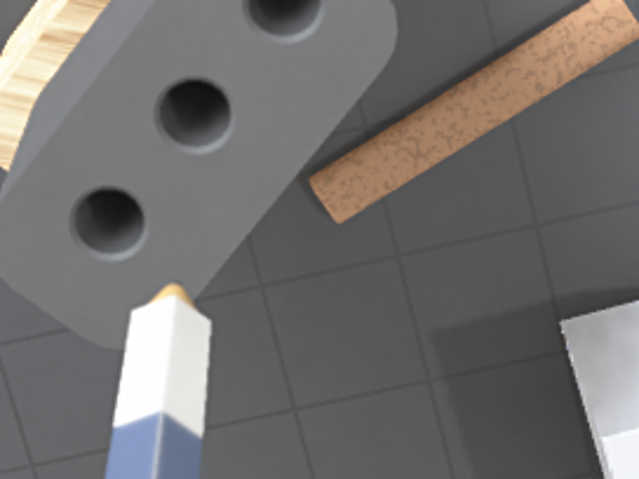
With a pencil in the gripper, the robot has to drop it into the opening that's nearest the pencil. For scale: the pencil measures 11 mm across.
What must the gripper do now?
It's lined up and straight, so push it straight in.

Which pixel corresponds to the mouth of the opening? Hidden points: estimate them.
(195, 115)

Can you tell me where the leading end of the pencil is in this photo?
(175, 284)

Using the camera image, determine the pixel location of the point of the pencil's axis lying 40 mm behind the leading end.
(157, 436)

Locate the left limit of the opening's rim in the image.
(159, 111)

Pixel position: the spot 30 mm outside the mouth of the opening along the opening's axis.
(187, 181)

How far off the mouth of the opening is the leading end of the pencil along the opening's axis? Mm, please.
67.4 mm

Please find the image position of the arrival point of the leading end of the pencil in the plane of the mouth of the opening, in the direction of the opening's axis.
(195, 114)
